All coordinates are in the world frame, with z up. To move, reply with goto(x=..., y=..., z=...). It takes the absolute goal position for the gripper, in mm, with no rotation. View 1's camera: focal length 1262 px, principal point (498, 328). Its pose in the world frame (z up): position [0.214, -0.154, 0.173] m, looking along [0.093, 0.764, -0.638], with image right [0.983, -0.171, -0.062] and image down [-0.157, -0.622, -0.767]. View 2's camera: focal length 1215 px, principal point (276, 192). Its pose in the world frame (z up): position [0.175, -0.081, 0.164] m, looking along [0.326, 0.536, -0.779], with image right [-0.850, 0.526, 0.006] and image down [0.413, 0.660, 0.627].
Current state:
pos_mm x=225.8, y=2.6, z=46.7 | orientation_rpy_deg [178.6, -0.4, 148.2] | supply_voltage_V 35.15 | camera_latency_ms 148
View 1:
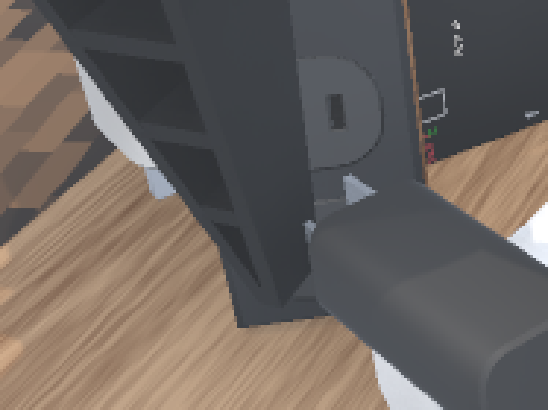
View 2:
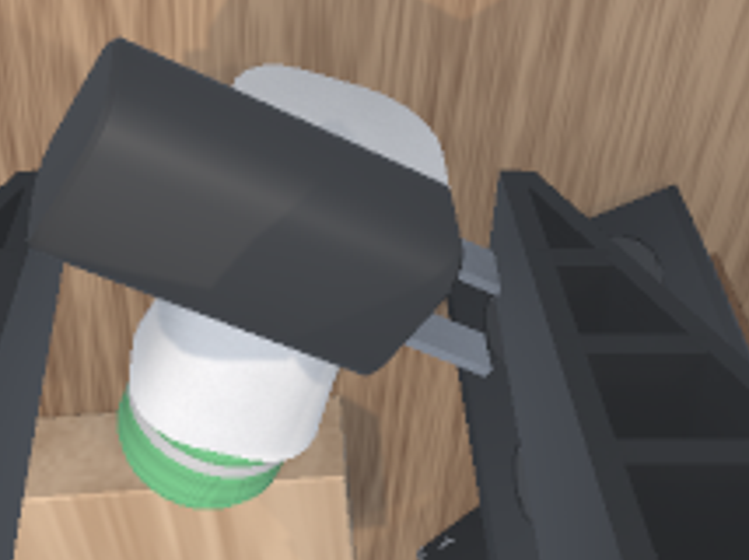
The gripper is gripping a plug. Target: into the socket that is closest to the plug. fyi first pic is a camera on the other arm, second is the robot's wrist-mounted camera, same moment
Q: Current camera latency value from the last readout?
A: 148 ms
